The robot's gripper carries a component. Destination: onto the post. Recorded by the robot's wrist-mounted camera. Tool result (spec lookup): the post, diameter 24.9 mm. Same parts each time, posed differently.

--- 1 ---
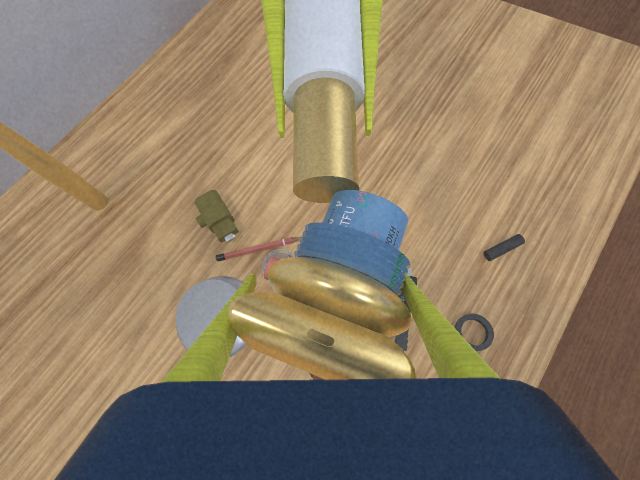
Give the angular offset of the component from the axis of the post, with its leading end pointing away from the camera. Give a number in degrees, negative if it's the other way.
3

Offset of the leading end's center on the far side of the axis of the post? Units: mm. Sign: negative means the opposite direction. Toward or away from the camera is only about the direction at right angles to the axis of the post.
8

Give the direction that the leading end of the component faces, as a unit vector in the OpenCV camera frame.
[0.36, -0.90, 0.26]

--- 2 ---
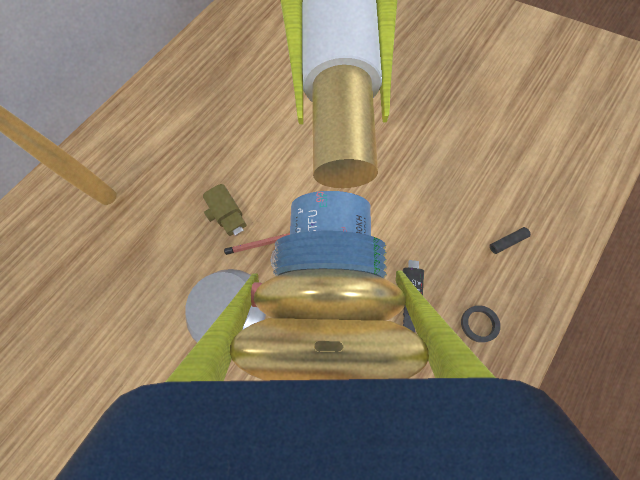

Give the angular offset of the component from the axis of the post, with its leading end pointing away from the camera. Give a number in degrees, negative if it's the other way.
0

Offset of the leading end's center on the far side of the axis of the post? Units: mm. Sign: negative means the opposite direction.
4

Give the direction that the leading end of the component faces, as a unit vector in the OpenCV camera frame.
[0.02, -0.96, 0.28]

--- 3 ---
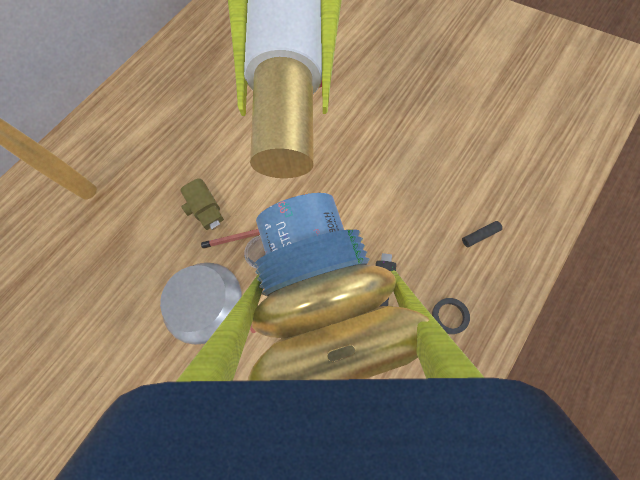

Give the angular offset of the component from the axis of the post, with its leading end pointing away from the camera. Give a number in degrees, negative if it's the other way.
-2

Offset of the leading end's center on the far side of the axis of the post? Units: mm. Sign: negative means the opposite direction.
0

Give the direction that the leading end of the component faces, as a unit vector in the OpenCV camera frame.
[-0.30, -0.93, 0.19]

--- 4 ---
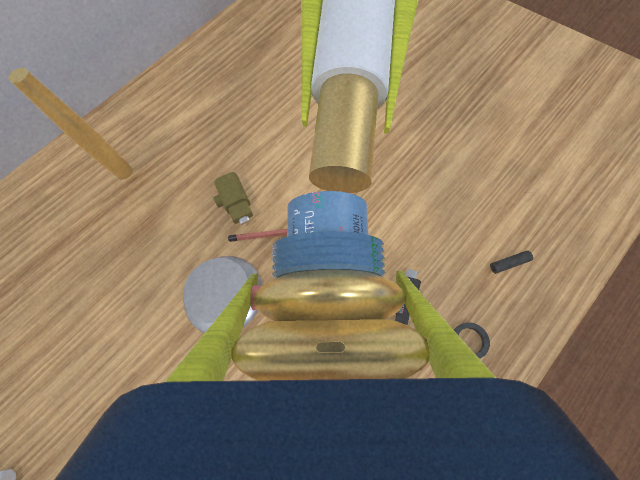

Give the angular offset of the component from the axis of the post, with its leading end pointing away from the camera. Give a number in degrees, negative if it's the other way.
1

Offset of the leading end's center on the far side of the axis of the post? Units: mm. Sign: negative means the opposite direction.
0

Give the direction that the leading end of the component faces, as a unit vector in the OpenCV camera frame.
[-0.01, -0.96, 0.27]

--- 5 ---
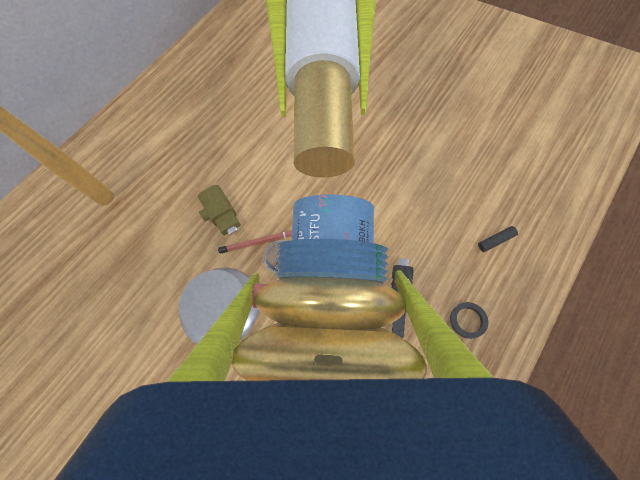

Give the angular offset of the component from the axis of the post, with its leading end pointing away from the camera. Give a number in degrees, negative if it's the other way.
-7

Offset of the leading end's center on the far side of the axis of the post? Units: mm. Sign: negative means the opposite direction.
-3

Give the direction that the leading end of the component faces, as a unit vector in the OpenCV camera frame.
[0.04, -0.98, 0.18]

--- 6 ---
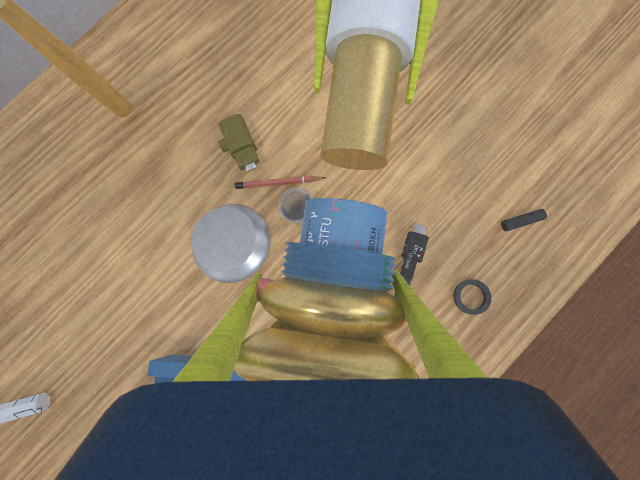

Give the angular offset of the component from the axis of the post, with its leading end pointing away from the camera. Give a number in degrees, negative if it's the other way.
1

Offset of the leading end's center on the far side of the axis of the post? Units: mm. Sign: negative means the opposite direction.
3

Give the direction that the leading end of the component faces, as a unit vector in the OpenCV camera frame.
[0.14, -0.99, 0.08]

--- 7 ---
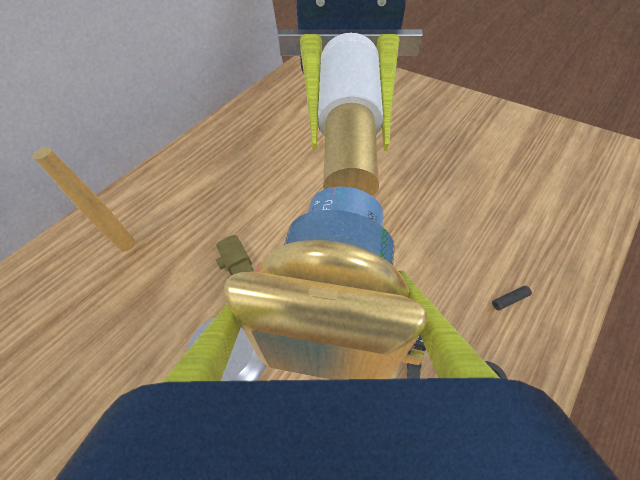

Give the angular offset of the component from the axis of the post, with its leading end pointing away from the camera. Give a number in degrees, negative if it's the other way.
5

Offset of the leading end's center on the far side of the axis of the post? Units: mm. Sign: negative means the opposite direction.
-4

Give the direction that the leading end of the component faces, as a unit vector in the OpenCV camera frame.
[0.18, -0.81, 0.55]

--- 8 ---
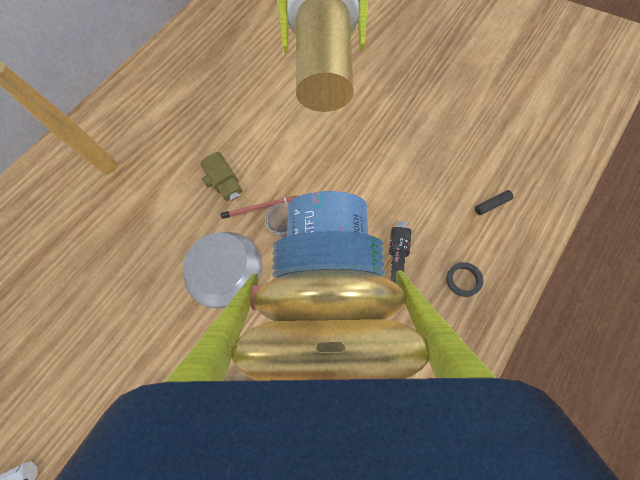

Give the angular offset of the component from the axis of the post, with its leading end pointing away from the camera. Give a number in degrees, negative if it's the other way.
0

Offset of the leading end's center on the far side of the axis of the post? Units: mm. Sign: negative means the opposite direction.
0

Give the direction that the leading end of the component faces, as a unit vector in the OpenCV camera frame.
[-0.01, -0.96, 0.27]
